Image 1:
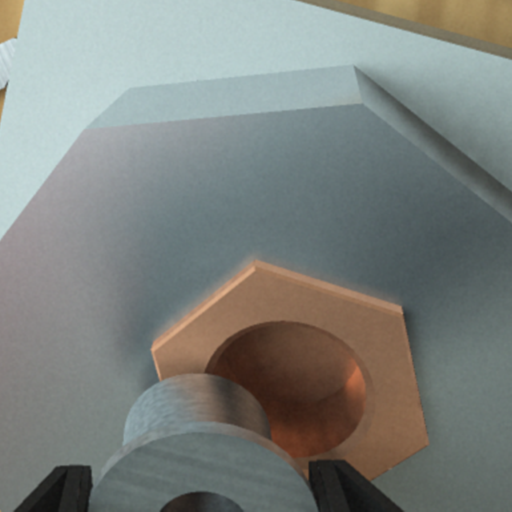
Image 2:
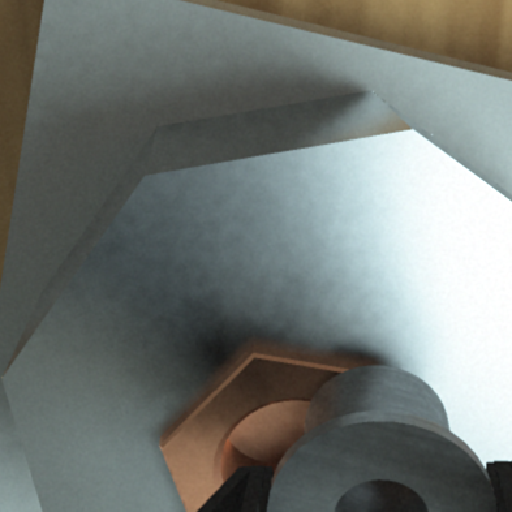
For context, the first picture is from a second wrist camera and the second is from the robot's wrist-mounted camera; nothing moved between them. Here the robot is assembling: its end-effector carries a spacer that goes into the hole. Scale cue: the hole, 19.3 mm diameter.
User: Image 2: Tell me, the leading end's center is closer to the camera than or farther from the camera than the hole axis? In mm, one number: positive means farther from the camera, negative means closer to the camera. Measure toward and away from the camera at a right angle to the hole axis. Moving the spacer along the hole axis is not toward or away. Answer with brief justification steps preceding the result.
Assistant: Image 2: leading end at [376, 428], hole at [292, 467]
Image 1: leading end at [196, 437], hole at [286, 397]
Let g be the gap along the axis, d the offset away from image 2's camera, and s the offset to the right in image 2
s ≈ 12.0 mm
In image 2 it looks -2.9 mm out along the axis: 0.6 g + 0.8 d - 0.07 s = -2.9
In image 1 it looks 6.3 mm out along the axis: 0.53 g - 0.83 d + 0.18 s = 6.3
Solving: g = 1.7 mm, d = -3.9 mm
Final answer: -3.9
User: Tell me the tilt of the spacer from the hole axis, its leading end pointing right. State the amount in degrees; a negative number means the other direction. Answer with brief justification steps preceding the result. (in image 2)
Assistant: Leading end at [376, 428]
10 mm back along its center line: [378, 477]
If it were straight, that would be at [392, 477]
The difference has a component of 13.7 px left
At about 8.36 px/mm, that's 13.7 / 8.36 = 1.6 mm
Its back end leans asin(1.6 / 10) = 9° that way, so its leading end points right
Final answer: 9
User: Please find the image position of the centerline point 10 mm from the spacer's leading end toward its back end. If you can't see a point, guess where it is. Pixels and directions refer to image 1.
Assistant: [199, 488]
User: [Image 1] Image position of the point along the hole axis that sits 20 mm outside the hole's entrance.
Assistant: [279, 502]
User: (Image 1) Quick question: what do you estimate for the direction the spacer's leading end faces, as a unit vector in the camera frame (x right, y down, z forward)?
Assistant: [0.07, -0.31, 0.95]
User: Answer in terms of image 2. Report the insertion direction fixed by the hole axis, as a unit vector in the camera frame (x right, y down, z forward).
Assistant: [-0.10, -0.31, 0.95]
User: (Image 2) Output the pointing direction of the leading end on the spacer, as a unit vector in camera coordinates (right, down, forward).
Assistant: [0.07, -0.31, 0.95]
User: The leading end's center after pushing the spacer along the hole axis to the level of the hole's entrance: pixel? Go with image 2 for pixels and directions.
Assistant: [373, 421]
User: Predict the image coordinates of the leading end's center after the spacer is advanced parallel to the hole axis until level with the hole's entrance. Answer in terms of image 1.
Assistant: [198, 429]
